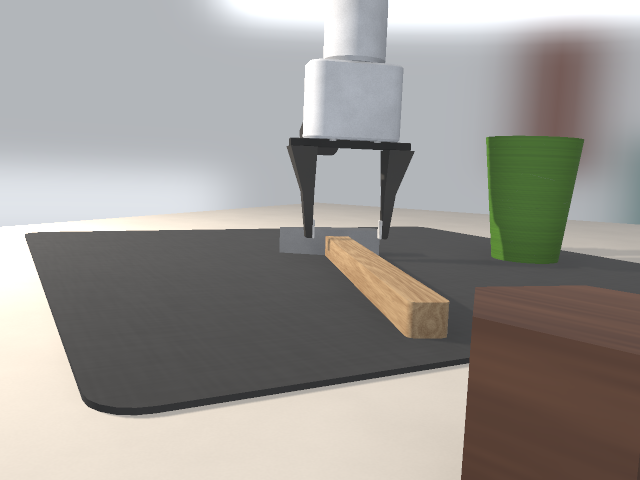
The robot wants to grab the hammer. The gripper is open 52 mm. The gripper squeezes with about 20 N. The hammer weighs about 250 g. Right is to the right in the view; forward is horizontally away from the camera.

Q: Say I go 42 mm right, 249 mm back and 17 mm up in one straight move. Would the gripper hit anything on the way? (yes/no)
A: no
